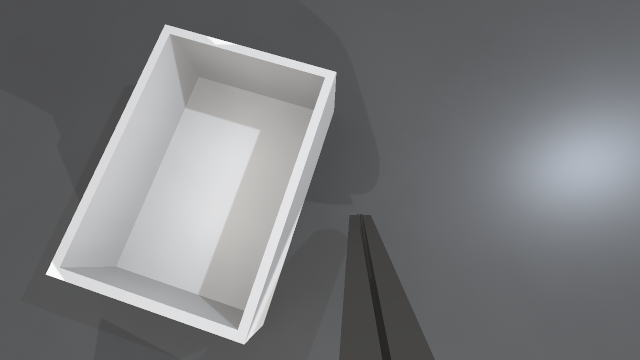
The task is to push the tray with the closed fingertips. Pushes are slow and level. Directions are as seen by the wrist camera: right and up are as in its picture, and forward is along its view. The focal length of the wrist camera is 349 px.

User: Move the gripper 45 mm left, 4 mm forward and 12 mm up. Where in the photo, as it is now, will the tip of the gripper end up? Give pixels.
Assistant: [266, 195]

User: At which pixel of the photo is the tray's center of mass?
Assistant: [218, 180]

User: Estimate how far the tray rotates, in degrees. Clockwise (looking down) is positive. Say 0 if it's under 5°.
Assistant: 0

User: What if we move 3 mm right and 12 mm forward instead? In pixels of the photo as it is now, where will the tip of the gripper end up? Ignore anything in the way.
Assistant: [363, 219]
